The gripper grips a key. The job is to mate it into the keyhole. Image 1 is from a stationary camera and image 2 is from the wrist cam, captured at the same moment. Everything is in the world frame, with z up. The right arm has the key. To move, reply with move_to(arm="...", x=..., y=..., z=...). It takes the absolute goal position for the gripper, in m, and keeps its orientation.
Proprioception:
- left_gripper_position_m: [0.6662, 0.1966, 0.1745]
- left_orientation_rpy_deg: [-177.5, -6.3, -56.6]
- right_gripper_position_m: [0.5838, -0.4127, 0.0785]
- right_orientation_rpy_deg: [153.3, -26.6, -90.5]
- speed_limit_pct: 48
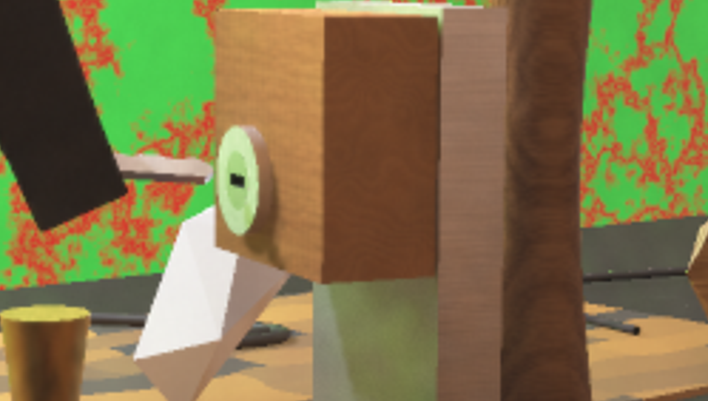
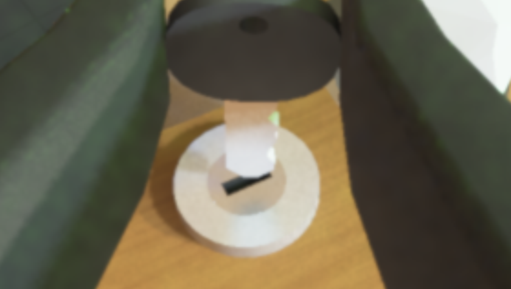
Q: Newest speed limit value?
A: 48%
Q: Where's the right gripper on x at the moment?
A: 0.5838 m
